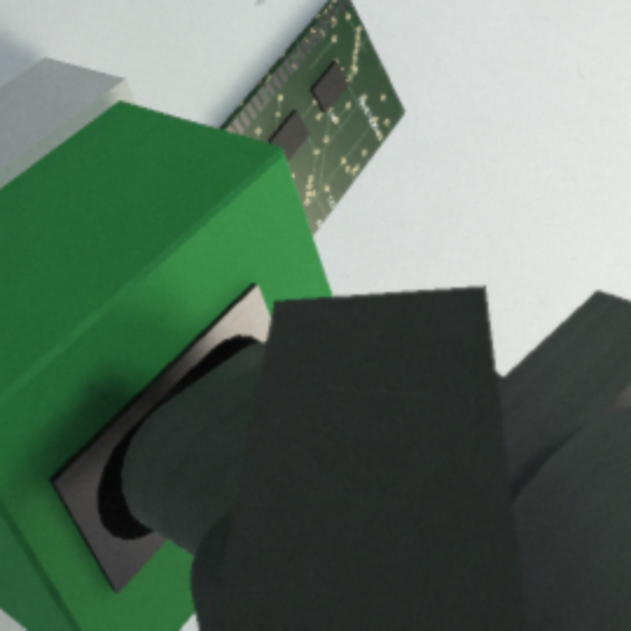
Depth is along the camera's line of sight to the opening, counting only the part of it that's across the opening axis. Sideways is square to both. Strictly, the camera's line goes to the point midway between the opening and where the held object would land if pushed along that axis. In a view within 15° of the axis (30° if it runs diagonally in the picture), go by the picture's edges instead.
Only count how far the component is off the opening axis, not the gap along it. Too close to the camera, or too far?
Too close.
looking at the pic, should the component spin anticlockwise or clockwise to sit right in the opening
anticlockwise
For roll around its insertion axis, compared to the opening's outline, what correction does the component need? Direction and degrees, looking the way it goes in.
Counterclockwise 13°
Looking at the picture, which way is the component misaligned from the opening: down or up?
Up
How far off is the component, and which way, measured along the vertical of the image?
2 mm toward the top
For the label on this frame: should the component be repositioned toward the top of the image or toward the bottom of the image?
Bottom
